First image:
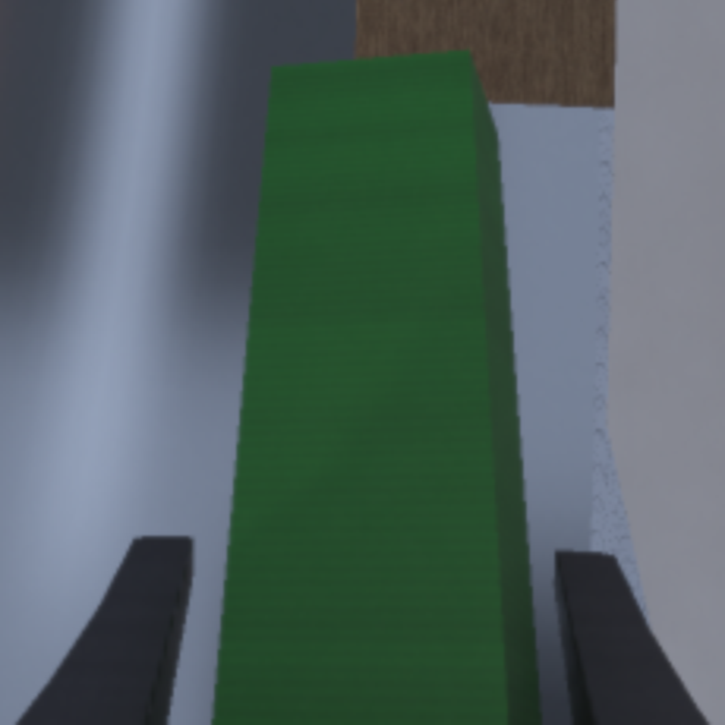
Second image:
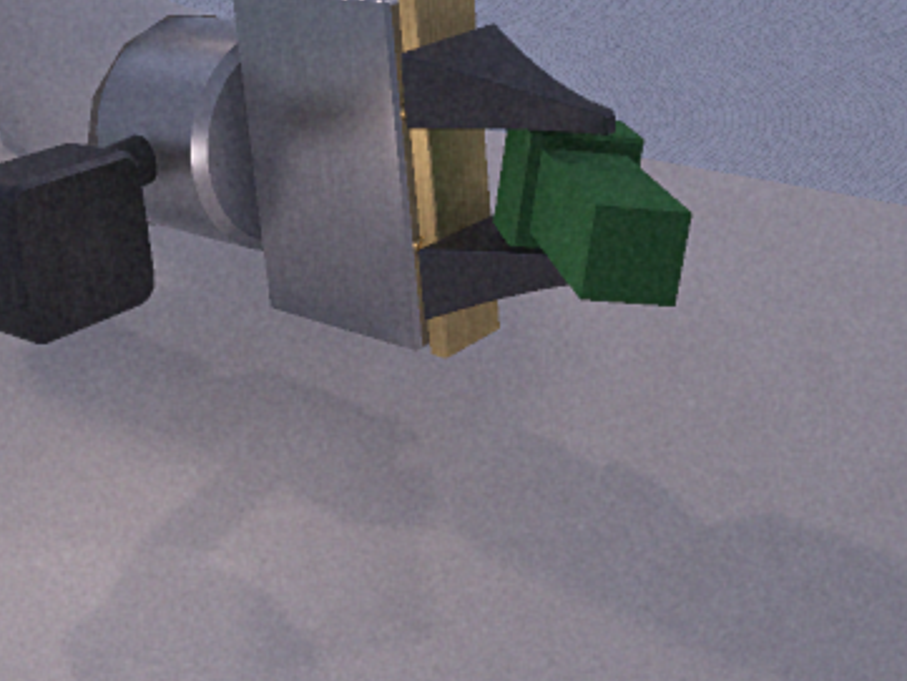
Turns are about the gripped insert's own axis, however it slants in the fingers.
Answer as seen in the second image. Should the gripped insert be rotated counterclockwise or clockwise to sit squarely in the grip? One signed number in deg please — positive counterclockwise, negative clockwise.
12.7

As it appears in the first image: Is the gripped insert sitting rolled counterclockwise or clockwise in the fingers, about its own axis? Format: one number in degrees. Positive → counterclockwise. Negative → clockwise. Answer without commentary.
12.7

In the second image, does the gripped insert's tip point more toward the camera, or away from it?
toward

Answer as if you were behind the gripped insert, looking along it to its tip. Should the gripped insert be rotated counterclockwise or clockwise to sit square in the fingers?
clockwise

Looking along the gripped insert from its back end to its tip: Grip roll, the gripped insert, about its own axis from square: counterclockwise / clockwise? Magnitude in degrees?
counterclockwise, 12.7°
